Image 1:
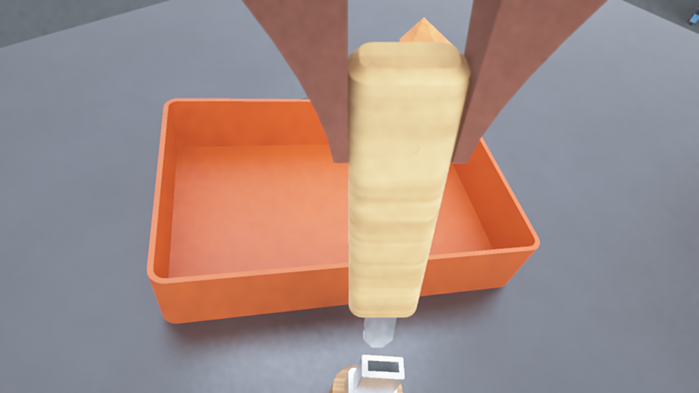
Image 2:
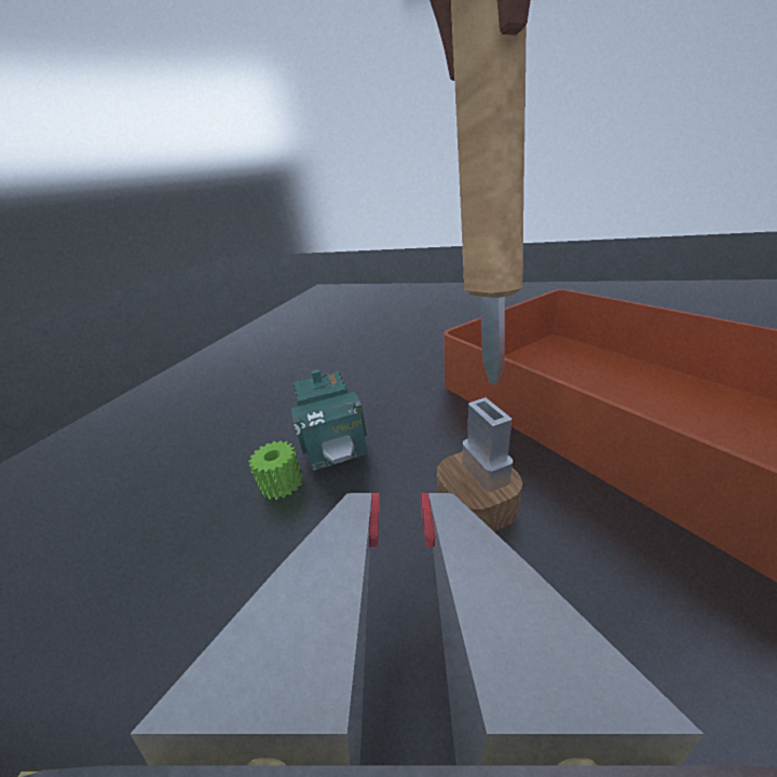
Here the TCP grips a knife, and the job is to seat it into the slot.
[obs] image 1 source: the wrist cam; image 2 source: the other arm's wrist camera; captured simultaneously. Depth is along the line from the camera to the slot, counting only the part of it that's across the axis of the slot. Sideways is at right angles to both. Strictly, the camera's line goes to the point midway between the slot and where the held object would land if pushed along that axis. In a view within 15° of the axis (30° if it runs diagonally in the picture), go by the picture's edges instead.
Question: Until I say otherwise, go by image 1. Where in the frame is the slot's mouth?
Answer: (383, 366)
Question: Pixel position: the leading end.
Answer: (377, 346)
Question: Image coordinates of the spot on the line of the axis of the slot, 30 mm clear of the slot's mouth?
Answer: (402, 335)
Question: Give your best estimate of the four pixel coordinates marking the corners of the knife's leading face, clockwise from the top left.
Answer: (371, 344), (382, 344), (382, 347), (371, 347)
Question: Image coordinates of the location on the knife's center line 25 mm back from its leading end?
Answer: (380, 315)
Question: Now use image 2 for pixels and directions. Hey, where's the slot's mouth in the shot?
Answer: (489, 410)
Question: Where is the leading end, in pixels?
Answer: (493, 383)
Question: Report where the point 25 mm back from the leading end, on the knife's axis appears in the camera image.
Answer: (492, 319)
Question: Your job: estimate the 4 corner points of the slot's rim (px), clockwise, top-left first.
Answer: (475, 403), (484, 400), (504, 417), (494, 420)
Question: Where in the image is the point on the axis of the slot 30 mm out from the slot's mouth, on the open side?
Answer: (493, 339)
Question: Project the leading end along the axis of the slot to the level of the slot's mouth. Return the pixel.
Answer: (492, 401)
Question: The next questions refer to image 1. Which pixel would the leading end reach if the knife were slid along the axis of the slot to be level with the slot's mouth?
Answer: (372, 354)
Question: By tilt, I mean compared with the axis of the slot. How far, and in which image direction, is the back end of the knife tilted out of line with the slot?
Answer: 8.7° to the left
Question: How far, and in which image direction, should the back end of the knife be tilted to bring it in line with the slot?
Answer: 8.7° to the right
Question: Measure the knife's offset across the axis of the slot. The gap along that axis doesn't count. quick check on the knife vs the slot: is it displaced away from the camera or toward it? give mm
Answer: away from the camera, 2 mm
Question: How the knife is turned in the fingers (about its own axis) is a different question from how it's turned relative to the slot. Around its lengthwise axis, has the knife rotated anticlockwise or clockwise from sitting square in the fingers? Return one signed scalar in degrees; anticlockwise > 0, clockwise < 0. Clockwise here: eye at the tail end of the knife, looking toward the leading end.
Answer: 0.0
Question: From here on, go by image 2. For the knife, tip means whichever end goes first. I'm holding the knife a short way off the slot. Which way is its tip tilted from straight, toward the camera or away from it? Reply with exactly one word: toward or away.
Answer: toward
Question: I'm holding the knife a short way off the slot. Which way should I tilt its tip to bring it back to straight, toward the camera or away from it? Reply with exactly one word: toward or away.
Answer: away
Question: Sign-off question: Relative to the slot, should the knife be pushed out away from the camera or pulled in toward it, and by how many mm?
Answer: In toward the camera, 6 mm
